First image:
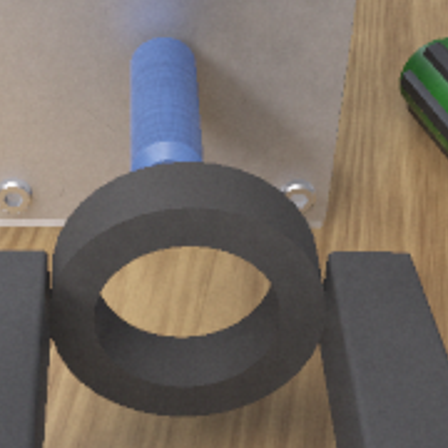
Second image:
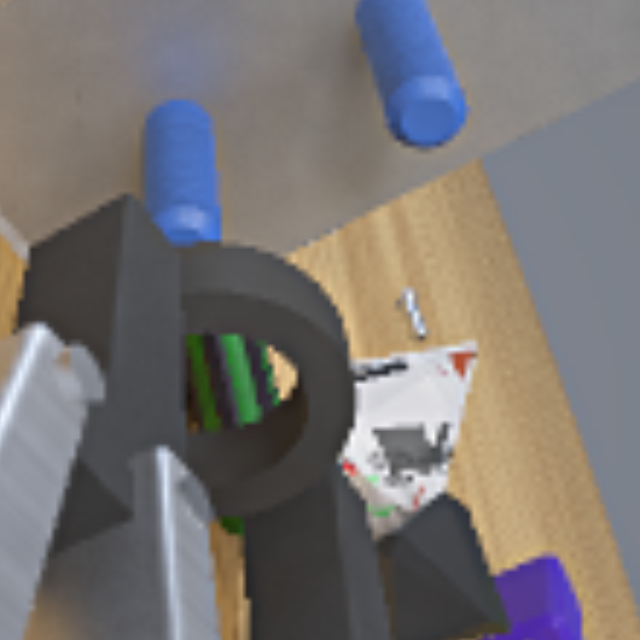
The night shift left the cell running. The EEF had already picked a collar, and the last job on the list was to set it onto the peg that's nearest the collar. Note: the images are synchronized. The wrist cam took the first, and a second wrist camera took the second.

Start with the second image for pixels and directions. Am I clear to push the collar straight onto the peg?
Yes. It's lined up and straight, so guide it straight on.
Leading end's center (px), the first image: [184, 270]
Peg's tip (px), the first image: [167, 179]
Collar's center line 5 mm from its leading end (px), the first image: [185, 296]
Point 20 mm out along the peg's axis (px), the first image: [171, 271]
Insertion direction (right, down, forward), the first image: [0.00, -0.68, 0.74]
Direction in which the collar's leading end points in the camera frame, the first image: [0.00, -0.68, 0.73]
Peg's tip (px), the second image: [182, 248]
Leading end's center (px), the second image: [205, 359]
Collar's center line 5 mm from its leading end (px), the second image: [206, 388]
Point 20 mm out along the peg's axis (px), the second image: [186, 347]
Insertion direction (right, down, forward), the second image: [0.00, -0.68, 0.74]
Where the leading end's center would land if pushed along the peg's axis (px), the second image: [199, 251]
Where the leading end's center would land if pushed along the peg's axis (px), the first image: [179, 170]
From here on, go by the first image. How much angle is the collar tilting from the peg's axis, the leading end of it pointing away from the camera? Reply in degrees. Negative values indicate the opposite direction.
0
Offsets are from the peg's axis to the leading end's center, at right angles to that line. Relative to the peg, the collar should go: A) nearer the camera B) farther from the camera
B
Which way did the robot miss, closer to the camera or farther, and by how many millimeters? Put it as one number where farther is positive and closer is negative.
-1.5 mm
